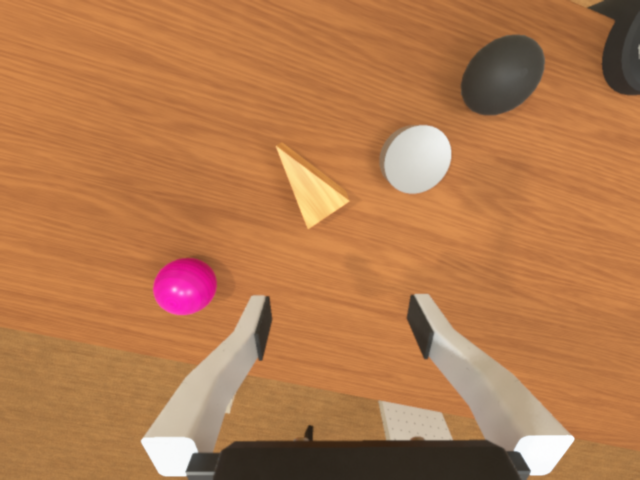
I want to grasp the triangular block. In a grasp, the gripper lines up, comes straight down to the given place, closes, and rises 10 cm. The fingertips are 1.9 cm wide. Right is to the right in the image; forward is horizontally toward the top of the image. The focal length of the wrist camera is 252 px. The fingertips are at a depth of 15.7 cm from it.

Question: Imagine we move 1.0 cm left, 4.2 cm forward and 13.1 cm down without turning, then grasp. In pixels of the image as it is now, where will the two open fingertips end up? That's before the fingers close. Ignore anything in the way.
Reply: (281, 189) and (364, 188)

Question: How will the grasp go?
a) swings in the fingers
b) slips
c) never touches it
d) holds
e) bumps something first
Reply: d
